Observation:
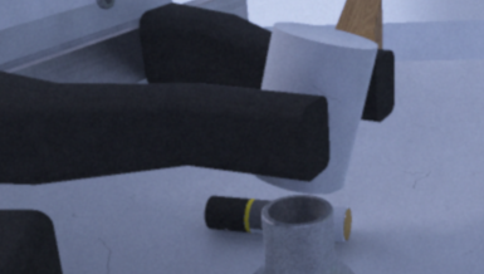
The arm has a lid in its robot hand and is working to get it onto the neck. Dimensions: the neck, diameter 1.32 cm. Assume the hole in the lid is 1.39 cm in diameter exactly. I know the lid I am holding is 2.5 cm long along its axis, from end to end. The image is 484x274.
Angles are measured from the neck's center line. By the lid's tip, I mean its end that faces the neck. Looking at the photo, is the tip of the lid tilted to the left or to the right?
To the left.
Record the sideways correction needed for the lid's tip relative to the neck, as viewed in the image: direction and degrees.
Right, 15°
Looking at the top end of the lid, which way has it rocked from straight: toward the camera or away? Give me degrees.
Away from the camera, 4°
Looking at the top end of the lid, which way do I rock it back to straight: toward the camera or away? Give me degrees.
Toward the camera, 4°
